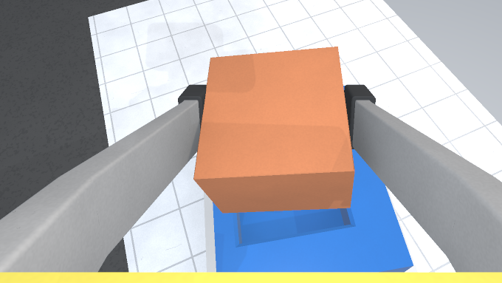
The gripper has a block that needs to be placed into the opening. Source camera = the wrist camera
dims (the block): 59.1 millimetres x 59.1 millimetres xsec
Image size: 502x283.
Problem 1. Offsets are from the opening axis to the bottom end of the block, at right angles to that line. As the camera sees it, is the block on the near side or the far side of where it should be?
the near side

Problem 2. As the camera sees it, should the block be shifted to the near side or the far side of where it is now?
the far side

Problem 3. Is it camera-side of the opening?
Yes.

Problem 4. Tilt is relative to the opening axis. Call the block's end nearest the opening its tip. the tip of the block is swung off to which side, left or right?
right

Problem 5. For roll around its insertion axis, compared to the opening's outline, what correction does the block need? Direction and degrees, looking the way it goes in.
Counterclockwise 9°

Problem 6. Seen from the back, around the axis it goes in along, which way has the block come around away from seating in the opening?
Clockwise
